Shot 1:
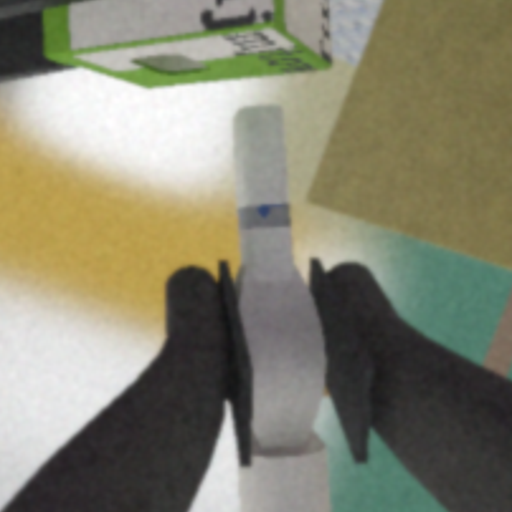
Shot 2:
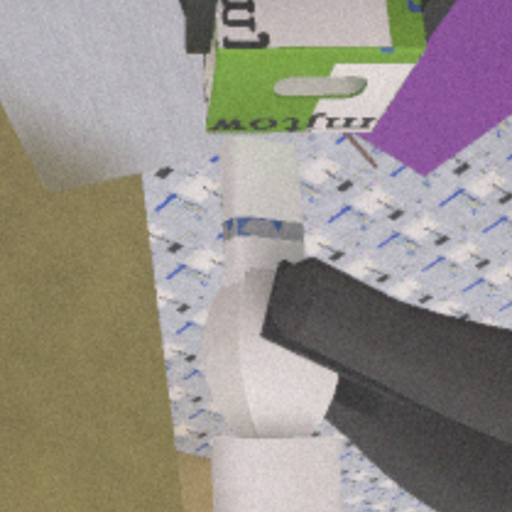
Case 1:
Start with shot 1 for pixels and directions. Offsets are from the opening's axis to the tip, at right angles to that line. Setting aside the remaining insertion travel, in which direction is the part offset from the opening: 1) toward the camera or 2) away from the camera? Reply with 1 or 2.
2

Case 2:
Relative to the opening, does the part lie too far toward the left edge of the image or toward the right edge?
It lies too far toward the right edge.

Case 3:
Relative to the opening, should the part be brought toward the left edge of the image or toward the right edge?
It should be brought toward the left edge.
